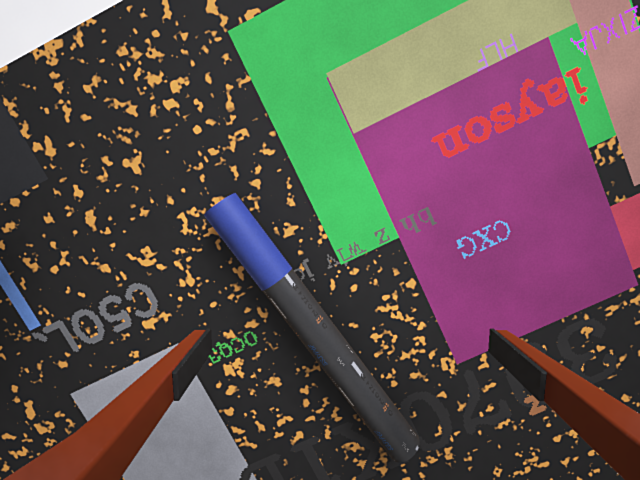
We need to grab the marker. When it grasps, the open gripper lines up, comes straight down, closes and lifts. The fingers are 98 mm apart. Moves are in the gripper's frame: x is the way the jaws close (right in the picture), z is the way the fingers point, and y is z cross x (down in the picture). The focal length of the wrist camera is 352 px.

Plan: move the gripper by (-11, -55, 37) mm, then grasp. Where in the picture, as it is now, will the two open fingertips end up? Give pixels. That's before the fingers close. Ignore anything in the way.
(205, 182) and (431, 182)

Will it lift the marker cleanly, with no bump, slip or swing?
No
